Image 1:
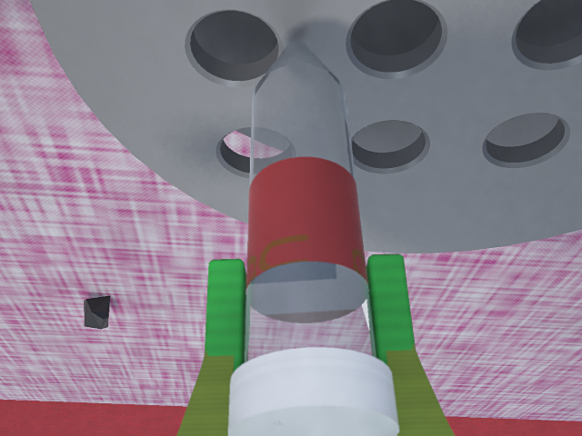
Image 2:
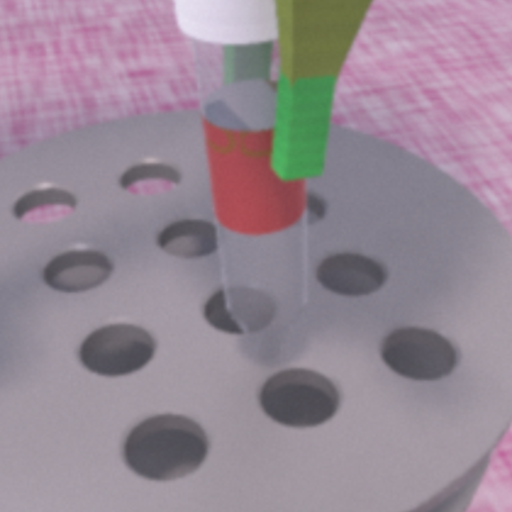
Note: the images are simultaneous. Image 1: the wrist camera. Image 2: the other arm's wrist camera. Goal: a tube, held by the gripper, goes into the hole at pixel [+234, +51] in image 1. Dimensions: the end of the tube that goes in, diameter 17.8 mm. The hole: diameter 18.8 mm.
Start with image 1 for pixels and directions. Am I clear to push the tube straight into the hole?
No. Swing the tube's tail end 4° away from the camera, pivoting on its tip. Move the tube 12.9 mm left and 3.6 mm away from the camera. Then slide it straight in.
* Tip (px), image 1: (296, 49)
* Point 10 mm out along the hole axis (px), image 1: (231, 84)
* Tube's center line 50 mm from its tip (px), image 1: (305, 250)
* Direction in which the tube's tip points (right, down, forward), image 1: [-0.02, -0.79, 0.61]
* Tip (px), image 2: (269, 351)
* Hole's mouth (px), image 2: (299, 393)
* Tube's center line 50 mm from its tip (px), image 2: (255, 149)
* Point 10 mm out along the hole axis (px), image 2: (302, 363)
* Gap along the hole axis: 2.4 mm
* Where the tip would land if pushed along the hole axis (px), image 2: (269, 358)
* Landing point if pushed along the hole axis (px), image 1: (296, 42)
